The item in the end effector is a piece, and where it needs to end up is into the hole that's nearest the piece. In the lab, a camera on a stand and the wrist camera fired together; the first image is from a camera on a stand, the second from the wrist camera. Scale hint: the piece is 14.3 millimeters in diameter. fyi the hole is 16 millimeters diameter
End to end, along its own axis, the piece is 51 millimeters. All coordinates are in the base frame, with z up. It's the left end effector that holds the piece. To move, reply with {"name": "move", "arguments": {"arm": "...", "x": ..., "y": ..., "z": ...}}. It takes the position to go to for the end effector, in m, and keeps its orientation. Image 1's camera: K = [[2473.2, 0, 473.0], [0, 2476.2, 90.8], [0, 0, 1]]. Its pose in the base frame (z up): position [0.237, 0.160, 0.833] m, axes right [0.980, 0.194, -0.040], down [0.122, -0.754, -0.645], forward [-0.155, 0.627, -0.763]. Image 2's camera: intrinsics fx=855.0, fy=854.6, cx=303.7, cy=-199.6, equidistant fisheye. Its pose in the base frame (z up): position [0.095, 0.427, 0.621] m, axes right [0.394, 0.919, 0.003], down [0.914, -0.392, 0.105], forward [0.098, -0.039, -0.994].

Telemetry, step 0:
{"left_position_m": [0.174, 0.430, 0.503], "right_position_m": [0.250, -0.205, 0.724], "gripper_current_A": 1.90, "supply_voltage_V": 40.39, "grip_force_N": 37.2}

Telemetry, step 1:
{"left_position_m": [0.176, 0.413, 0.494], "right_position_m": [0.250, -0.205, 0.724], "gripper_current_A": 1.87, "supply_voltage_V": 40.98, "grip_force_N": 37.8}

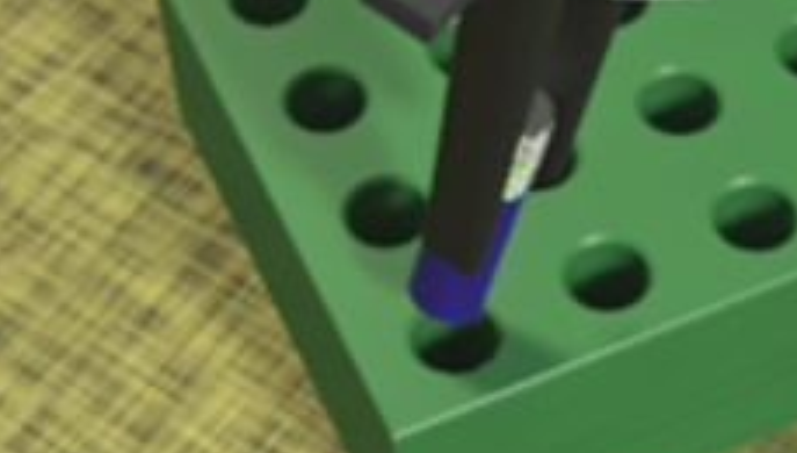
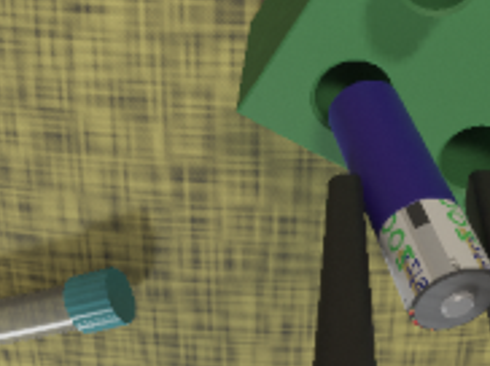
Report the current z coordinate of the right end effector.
0.724 m
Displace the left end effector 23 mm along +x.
{"name": "move", "arguments": {"arm": "left", "x": 0.199, "y": 0.413, "z": 0.494}}
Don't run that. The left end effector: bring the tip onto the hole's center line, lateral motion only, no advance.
{"name": "move", "arguments": {"arm": "left", "x": 0.177, "y": 0.411, "z": 0.494}}
